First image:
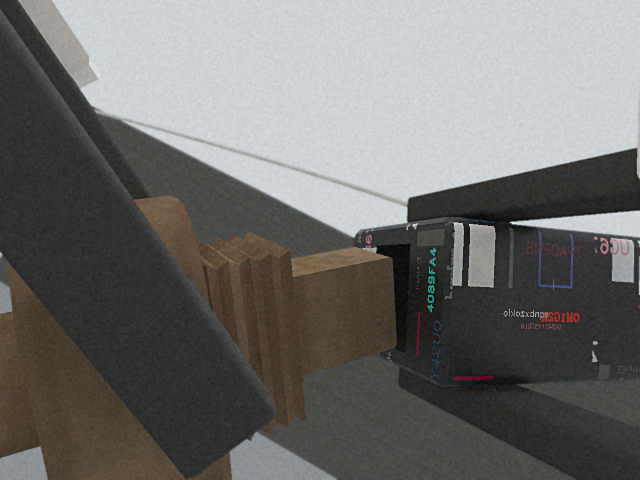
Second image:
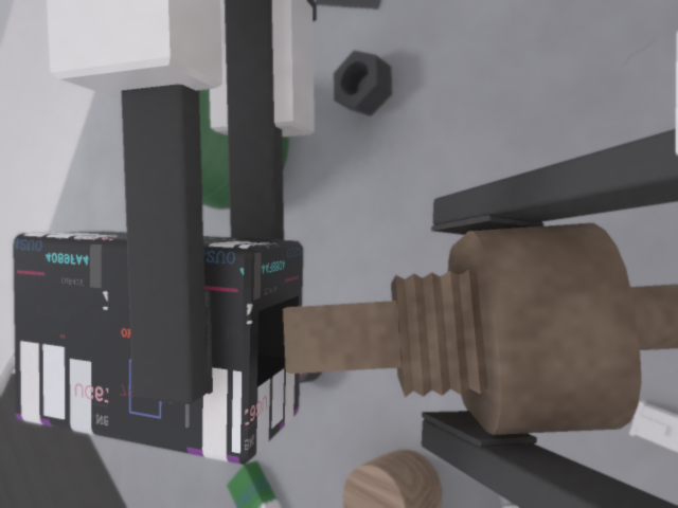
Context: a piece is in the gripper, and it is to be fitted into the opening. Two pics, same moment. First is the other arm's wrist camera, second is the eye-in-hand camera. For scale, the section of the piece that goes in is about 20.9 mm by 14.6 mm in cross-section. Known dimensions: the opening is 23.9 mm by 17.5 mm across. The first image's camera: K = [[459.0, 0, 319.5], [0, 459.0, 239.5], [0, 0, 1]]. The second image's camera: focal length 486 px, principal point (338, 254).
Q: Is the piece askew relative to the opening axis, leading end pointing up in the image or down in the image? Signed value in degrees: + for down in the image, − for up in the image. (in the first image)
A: -14
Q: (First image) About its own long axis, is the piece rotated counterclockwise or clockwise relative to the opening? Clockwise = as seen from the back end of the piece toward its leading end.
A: Clockwise
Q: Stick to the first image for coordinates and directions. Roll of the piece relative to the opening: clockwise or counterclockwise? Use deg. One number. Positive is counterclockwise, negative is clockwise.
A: -10
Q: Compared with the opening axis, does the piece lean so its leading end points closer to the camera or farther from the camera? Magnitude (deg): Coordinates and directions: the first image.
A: Farther, 6 degrees
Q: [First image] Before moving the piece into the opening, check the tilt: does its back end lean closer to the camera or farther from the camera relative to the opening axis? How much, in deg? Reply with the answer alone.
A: Closer, 6 degrees
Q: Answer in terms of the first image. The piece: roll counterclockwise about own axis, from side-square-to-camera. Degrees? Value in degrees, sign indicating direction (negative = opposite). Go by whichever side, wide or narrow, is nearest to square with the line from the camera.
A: -21
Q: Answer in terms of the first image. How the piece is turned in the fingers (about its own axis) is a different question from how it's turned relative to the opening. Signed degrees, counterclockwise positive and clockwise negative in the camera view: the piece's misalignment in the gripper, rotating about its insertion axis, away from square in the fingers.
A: -2°
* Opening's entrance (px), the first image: (389, 294)
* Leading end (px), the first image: (377, 294)
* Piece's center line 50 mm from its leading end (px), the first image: (154, 348)
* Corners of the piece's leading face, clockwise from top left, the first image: (359, 248), (392, 258), (396, 344), (364, 325)
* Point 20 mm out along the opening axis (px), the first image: (308, 291)
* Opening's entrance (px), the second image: (279, 337)
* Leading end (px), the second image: (292, 338)
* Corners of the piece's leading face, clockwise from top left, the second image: (283, 309), (297, 309), (299, 362), (285, 371)
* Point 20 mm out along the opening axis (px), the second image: (358, 346)
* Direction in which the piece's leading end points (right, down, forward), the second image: [-1.00, 0.07, 0.07]
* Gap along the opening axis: 3.3 mm
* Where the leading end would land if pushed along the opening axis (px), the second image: (279, 336)
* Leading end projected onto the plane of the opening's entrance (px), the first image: (390, 295)
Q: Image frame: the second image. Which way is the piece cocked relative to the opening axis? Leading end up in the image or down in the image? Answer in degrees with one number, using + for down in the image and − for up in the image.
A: 10
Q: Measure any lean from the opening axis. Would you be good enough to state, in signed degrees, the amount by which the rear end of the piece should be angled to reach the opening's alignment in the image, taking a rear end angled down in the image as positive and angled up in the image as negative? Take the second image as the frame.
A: +10°
